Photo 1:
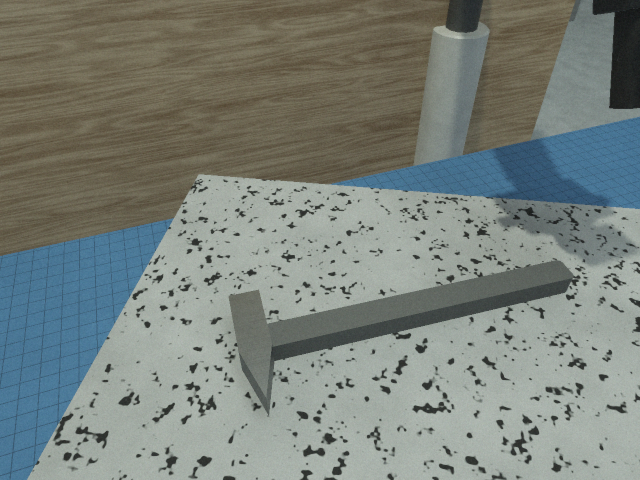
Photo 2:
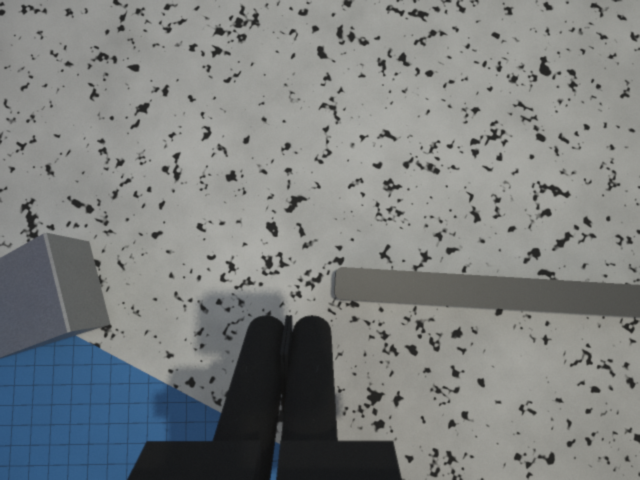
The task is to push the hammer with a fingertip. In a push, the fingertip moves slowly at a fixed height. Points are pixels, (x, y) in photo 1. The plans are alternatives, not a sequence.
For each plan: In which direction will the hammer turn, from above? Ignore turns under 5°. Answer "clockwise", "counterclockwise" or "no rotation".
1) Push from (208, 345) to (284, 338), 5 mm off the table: no rotation
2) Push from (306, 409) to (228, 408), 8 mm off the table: clockwise
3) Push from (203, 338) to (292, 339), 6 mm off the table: no rotation
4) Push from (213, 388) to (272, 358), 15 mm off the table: counterclockwise
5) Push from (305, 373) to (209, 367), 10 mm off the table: clockwise
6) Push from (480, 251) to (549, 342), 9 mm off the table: clockwise
